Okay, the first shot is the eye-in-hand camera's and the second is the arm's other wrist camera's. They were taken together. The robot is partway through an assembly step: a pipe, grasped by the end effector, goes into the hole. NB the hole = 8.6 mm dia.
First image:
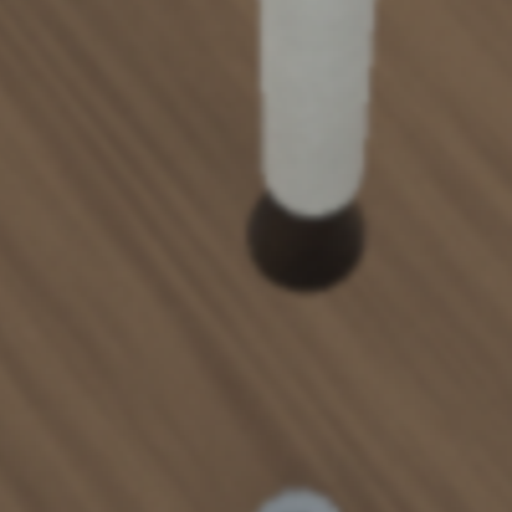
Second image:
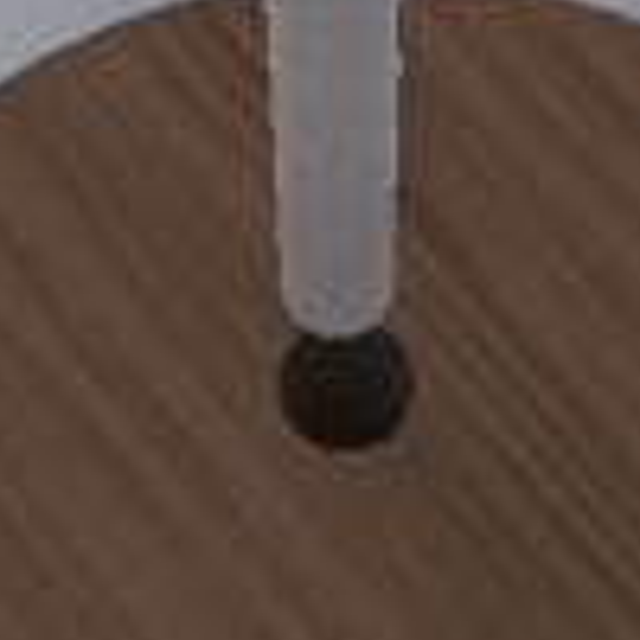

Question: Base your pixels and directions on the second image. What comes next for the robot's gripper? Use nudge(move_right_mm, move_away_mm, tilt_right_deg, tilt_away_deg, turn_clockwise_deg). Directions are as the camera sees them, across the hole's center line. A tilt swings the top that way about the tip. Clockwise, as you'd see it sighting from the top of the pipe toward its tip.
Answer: nudge(0.6, 0.0, 1, 0, 0)
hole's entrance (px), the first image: [306, 234]
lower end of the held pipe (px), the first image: [313, 166]
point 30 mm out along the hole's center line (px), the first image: [302, 89]
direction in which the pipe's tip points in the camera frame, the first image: [-0.02, 0.48, 0.88]
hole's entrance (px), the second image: [345, 383]
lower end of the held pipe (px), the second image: [337, 282]
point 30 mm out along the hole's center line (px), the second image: [349, 171]
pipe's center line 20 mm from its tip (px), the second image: [334, 127]
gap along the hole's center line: 15.2 mm
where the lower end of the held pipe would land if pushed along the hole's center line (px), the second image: [336, 383]
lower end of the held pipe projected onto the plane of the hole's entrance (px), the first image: [314, 234]
